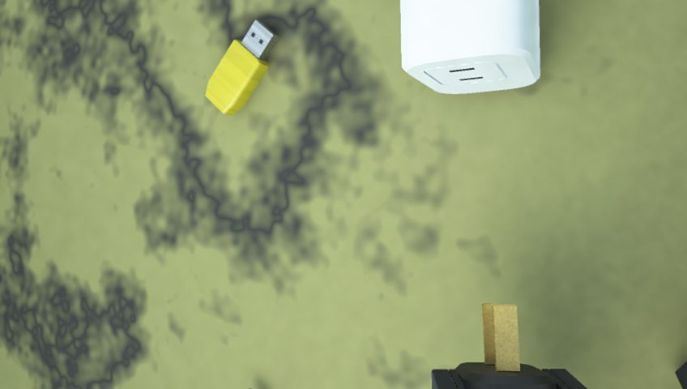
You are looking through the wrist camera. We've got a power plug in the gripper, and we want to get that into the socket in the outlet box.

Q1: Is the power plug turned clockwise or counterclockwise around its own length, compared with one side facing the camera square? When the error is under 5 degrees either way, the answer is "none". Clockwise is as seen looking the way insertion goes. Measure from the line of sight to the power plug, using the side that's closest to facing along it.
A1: clockwise
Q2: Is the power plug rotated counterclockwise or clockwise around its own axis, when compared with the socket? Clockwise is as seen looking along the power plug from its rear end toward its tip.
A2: clockwise
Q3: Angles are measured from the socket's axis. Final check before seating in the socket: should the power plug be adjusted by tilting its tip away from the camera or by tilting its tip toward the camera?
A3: It should be adjusted by tilting its tip 11.0° toward the camera.
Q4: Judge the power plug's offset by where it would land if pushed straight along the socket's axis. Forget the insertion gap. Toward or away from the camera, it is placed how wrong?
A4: Too much toward the camera
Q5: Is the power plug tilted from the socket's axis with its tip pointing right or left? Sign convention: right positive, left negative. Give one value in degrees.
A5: -1.4
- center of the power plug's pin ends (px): (498, 303)
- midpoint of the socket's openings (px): (466, 74)
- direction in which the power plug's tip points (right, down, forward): [0.01, -0.98, 0.19]
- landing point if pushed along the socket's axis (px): (493, 70)
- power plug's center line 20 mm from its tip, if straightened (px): (499, 372)
